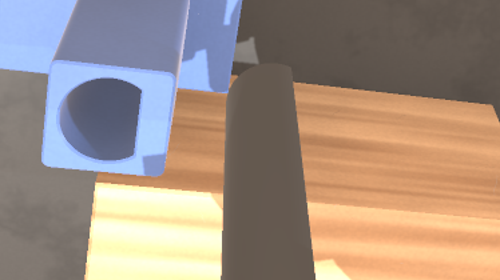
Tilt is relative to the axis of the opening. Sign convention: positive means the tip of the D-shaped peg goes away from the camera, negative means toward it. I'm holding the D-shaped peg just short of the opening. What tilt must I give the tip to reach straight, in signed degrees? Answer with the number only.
-4
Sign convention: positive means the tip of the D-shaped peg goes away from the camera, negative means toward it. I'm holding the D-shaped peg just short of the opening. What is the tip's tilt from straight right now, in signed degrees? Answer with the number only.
4
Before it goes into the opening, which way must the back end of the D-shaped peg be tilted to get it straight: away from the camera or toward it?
The back end must be tilted 4° away from the camera.
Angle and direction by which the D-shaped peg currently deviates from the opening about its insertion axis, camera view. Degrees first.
15° counterclockwise
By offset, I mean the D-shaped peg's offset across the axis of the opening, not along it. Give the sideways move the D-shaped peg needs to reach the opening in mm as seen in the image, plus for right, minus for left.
-24 mm
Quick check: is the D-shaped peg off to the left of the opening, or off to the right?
It's off to the right.
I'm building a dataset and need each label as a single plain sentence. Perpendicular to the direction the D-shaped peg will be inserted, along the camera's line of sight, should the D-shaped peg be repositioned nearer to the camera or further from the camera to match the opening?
It should be repositioned further from the camera.
